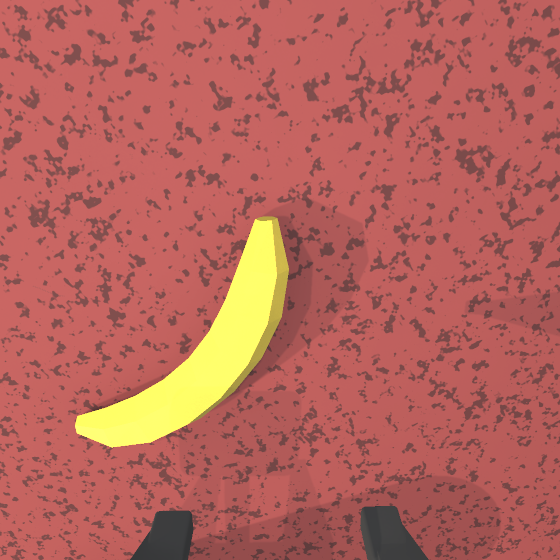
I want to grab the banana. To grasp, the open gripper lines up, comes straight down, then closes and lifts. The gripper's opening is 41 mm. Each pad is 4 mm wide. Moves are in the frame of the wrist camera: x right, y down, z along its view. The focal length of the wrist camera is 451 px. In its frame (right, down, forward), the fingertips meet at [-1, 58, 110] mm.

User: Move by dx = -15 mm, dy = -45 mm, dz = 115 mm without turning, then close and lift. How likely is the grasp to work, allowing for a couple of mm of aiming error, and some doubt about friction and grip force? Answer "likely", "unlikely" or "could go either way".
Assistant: could go either way

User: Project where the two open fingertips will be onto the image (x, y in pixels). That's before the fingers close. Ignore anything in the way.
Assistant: [207, 306] and [289, 305]

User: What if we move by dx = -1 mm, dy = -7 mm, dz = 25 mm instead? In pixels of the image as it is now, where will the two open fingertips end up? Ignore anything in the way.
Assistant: [205, 453] and [342, 451]
